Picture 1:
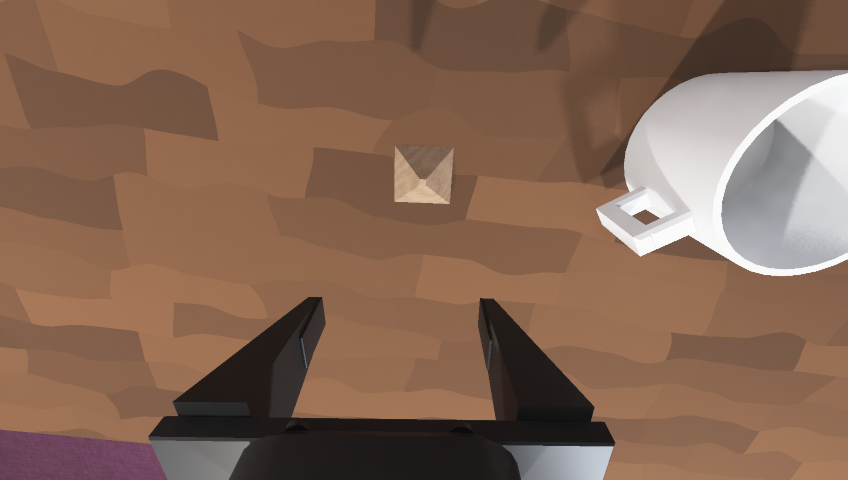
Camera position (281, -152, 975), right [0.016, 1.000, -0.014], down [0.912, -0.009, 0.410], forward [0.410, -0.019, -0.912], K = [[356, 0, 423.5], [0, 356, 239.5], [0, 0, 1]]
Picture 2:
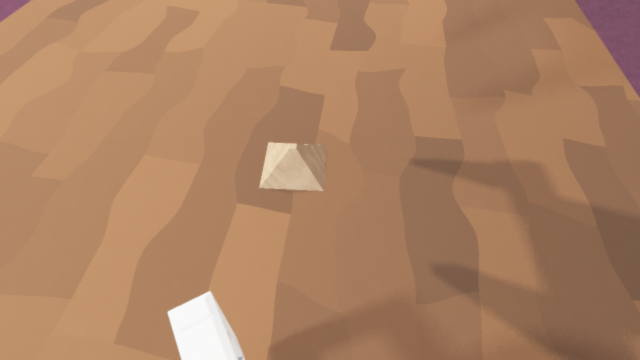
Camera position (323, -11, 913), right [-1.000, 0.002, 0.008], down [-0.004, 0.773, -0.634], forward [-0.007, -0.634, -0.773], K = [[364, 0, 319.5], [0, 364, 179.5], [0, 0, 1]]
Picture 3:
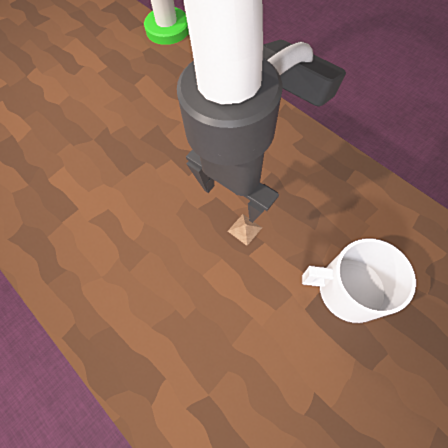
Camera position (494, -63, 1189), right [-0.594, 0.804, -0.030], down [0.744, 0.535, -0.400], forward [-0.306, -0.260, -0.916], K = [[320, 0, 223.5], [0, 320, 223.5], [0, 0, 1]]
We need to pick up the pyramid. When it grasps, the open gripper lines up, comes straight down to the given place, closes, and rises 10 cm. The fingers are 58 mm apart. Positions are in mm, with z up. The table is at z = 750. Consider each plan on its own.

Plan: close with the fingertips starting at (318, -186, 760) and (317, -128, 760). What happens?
The fingers miss it, and close on air.

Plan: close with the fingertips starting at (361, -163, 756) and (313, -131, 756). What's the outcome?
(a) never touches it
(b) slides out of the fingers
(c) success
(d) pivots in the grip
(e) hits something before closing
b
